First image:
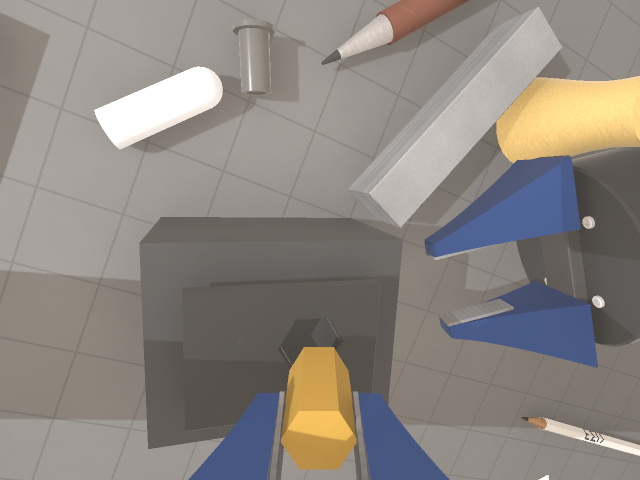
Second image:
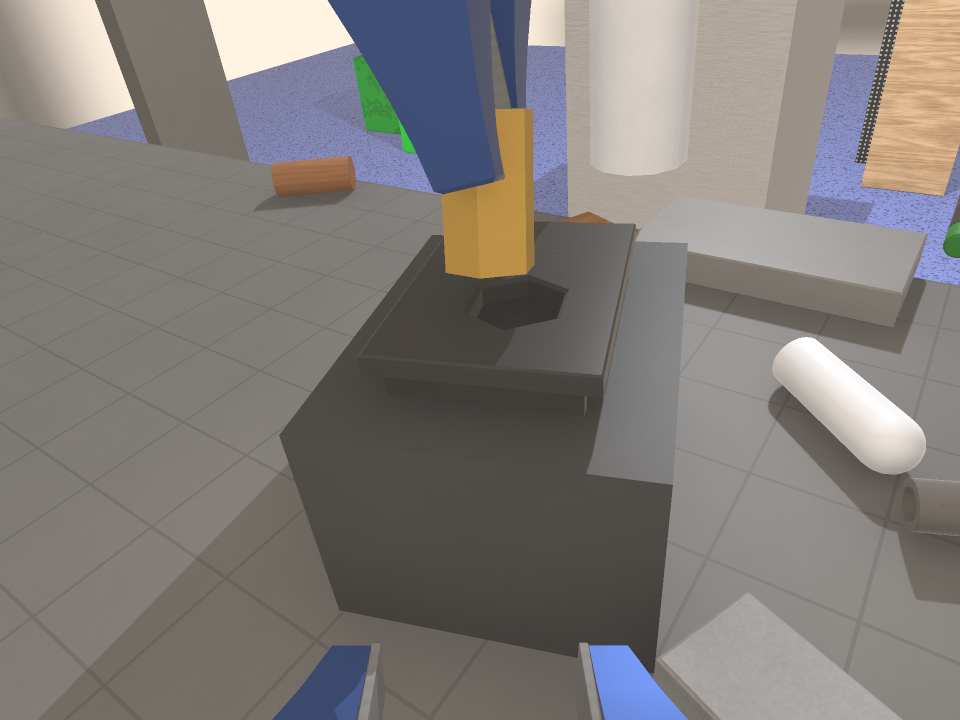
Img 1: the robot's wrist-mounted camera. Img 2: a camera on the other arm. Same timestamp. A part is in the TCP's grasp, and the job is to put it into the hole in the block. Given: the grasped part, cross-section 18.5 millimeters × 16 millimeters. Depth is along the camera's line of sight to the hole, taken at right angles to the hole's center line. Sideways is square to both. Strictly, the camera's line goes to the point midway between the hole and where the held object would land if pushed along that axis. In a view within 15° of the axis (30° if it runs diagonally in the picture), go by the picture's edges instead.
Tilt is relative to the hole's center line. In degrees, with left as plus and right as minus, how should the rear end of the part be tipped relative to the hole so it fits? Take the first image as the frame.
-15°

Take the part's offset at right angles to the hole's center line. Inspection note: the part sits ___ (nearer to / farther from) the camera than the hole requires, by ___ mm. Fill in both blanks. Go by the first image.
Farther from, 4.5 mm

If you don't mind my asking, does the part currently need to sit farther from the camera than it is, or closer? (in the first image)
closer

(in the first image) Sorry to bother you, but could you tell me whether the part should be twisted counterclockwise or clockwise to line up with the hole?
Clockwise
